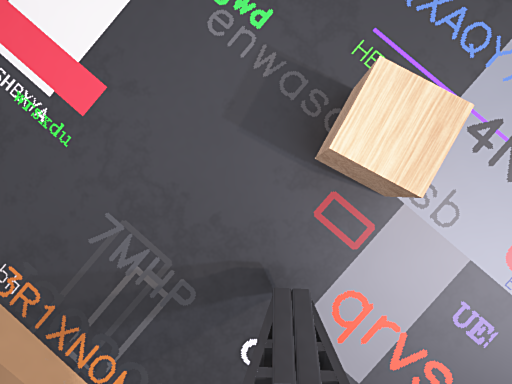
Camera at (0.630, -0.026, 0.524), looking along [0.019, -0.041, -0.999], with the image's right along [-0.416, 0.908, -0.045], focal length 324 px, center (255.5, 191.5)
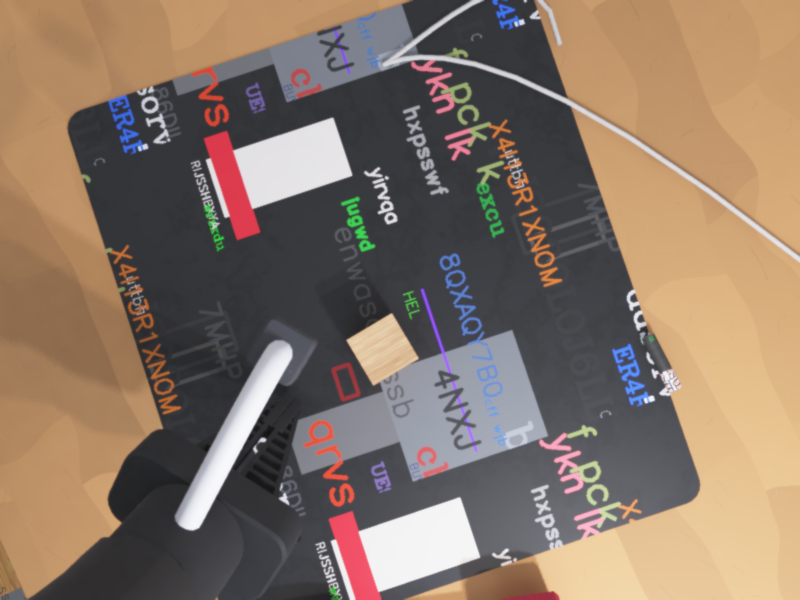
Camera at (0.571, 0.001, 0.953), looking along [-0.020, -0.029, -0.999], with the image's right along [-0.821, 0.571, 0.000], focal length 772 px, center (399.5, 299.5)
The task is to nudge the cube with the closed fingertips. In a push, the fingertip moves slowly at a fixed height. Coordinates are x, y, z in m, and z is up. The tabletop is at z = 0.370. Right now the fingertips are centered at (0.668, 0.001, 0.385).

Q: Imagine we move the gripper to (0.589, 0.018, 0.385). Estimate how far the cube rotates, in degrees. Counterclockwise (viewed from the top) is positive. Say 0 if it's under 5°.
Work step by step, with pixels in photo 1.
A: The push goes from (290, 299) to (407, 146).
In photo 1, it goes mostly up.
The center of mass is at (382, 135).
The push's line passes right of the center of mass.
Pushing up, right of the center of mass, turns it counterclockwise.
Answer: 42

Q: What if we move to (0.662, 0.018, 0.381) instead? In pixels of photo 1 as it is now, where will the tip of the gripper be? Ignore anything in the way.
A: (332, 299)

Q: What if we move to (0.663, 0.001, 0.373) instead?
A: (293, 280)
